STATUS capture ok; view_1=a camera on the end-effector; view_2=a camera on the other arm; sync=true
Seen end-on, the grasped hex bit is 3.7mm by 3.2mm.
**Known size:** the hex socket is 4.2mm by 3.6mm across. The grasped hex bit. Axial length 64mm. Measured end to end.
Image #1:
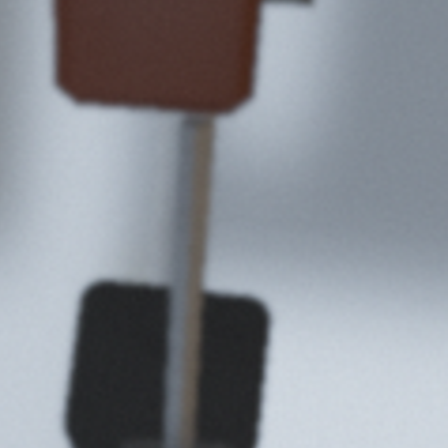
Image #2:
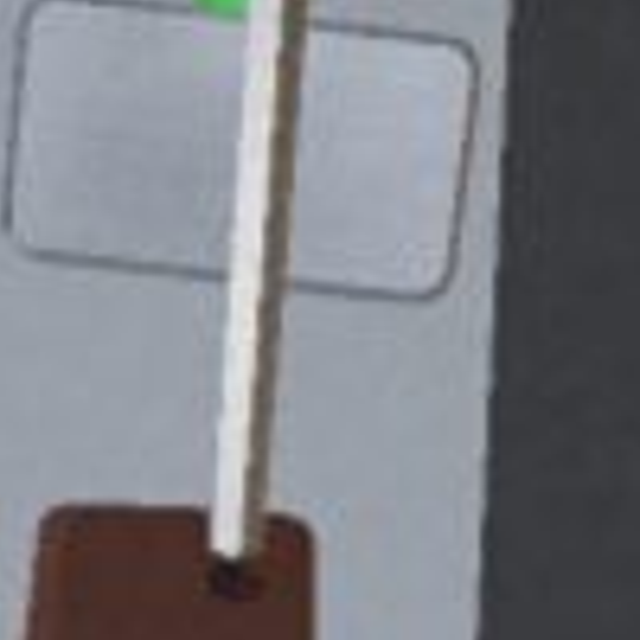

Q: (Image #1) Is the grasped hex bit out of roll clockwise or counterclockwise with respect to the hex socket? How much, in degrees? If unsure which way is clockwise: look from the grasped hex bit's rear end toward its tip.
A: Hard to tell from this view: probably between 10° clockwise and 28° counterclockwise. I'd look again from closer, or from another side.

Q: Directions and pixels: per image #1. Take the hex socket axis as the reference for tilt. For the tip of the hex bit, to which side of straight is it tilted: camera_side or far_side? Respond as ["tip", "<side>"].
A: ["tip", "far_side"]

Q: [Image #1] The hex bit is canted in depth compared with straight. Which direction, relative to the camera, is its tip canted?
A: Away from the camera
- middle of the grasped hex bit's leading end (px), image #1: x=195, y=121
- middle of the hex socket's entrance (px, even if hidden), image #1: x=197, y=88
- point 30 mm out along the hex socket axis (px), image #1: x=181, y=340
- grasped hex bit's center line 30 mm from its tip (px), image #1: x=181, y=391
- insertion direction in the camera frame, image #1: [0.05, -0.80, -0.60]
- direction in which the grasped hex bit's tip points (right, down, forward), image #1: [0.05, -0.91, -0.41]
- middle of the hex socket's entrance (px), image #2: x=234, y=582
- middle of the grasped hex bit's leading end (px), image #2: x=237, y=544
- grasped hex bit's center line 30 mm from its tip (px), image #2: x=272, y=95
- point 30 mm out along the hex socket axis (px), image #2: x=261, y=202
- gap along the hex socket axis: 3.5 mm
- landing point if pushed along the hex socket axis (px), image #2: x=234, y=582
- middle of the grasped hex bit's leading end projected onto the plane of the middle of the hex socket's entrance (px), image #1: x=197, y=88
